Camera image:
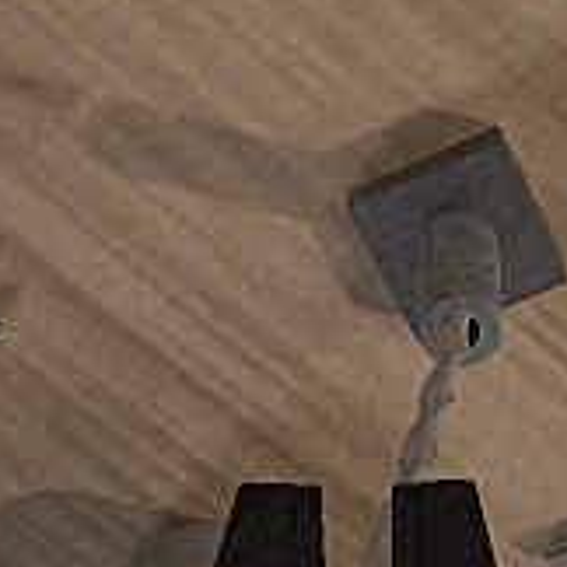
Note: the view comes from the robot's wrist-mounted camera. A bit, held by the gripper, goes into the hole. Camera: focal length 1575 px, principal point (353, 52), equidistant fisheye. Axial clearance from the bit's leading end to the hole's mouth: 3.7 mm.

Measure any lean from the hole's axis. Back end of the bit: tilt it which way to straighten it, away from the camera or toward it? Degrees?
Toward the camera, 4°
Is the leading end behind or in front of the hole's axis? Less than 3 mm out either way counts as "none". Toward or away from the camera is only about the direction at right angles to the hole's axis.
In front
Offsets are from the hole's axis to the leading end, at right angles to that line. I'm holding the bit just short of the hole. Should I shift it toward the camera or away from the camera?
I should shift it away from the camera.
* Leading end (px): (462, 318)
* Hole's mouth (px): (460, 331)
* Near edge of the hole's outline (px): (460, 314)
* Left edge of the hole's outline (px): (441, 332)
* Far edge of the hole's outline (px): (460, 348)
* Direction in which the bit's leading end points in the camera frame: [0.22, -0.39, 0.89]
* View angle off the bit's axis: 34°
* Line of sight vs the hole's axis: 29°
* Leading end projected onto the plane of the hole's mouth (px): (461, 304)
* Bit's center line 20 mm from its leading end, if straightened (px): (464, 405)
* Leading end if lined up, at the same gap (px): (460, 346)
